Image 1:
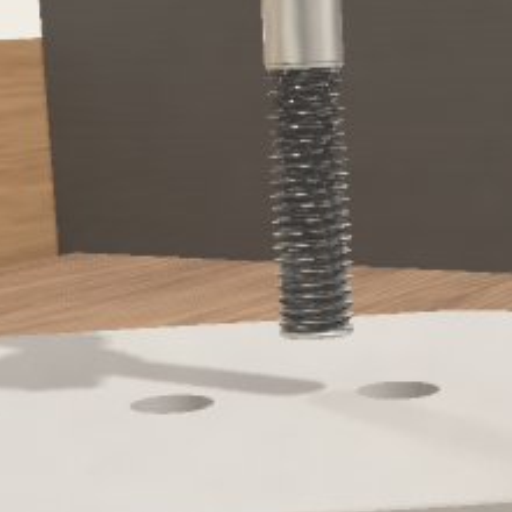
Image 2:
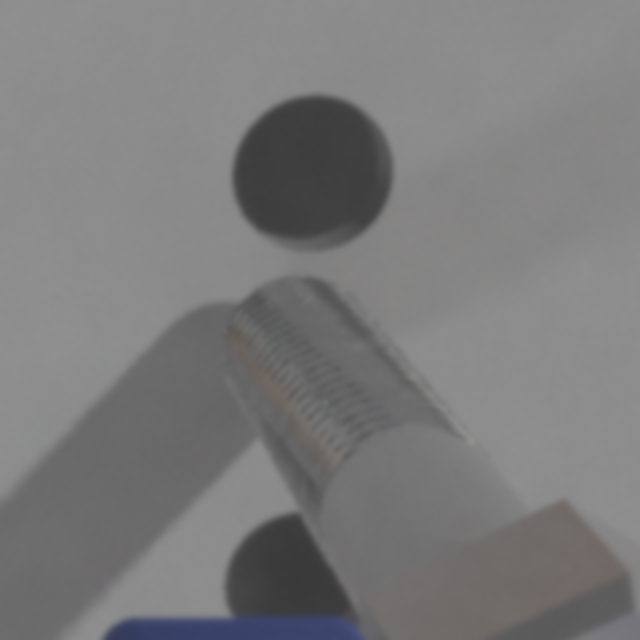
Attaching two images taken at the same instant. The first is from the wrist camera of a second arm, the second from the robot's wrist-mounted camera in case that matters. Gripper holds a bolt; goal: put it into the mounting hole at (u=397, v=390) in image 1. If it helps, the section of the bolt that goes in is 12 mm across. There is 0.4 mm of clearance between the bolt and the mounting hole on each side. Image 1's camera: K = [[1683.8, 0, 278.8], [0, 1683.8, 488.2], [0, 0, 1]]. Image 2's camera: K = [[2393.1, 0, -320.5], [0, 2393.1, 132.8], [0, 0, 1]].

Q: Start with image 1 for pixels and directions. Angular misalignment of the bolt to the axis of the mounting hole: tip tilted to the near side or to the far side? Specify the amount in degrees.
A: 2.2° to the near side

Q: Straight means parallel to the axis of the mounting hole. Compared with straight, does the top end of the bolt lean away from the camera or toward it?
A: away

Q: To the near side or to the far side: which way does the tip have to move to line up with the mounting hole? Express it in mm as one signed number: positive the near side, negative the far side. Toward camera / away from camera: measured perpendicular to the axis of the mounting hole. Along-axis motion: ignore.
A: 1

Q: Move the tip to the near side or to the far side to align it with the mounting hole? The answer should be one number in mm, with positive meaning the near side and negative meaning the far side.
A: 1

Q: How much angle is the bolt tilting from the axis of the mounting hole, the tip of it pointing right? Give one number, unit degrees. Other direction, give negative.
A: 0.5
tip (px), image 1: [316, 334]
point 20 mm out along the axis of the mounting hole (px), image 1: [394, 259]
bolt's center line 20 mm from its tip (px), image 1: [310, 202]
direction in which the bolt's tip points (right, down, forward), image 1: [0.05, 0.97, 0.23]
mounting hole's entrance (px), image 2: [312, 174]
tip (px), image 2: [296, 346]
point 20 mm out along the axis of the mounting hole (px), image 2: [376, 226]
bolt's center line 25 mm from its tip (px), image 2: [364, 445]
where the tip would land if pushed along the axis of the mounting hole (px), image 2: [272, 318]
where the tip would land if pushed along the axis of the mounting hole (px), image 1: [318, 390]
